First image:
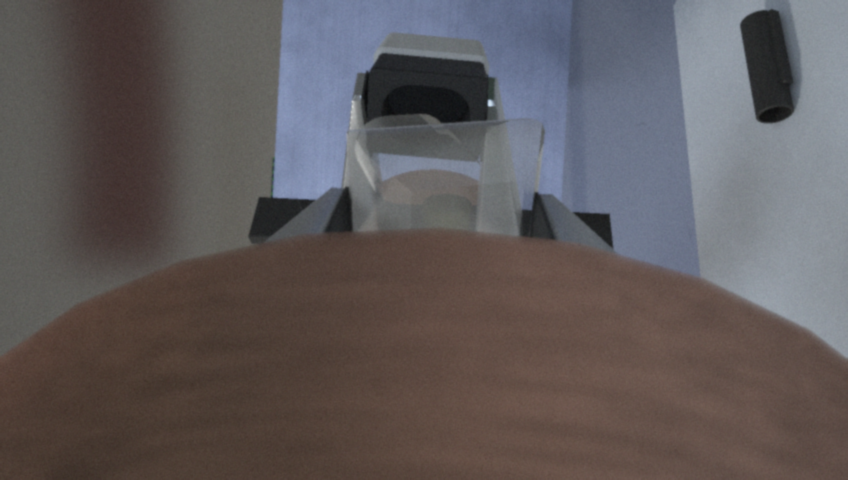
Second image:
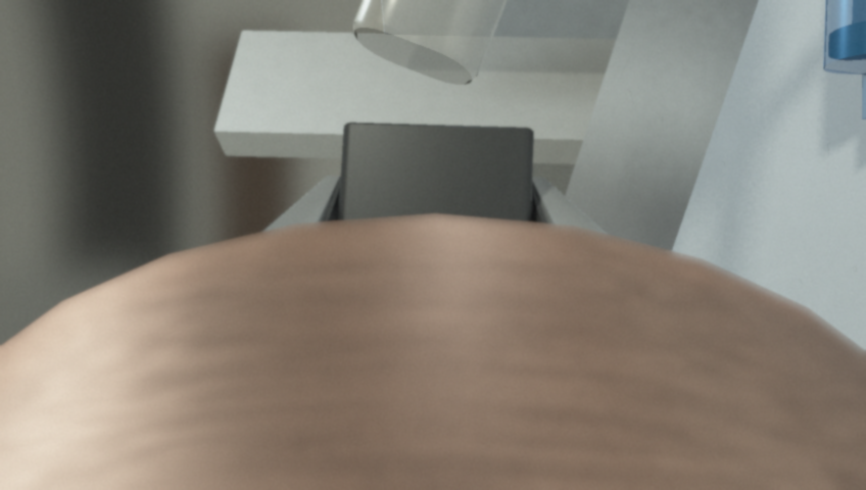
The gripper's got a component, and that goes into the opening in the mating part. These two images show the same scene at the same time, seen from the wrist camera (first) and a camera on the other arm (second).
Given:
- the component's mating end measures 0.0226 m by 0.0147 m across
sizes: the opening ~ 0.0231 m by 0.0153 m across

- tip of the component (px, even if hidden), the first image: (400, 144)
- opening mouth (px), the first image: (425, 116)
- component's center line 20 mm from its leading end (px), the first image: (424, 173)
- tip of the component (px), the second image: (413, 57)
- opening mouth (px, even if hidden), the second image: (441, 141)
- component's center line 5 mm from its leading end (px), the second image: (423, 30)
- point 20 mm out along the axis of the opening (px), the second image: (446, 28)
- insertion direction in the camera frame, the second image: [-0.05, 1.00, -0.07]
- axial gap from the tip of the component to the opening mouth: 13.3 mm
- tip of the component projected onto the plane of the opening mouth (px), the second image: (409, 134)
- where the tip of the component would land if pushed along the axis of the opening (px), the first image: (404, 128)
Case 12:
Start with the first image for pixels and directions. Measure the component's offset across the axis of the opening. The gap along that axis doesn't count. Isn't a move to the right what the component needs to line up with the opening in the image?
Yes
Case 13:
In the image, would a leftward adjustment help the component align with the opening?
No
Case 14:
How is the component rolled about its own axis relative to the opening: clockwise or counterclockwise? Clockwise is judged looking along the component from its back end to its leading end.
counterclockwise
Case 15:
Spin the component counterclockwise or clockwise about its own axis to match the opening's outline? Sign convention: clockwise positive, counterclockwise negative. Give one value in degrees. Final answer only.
4
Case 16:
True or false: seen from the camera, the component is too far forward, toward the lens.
False
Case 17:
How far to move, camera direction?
4.3 mm toward the camera.
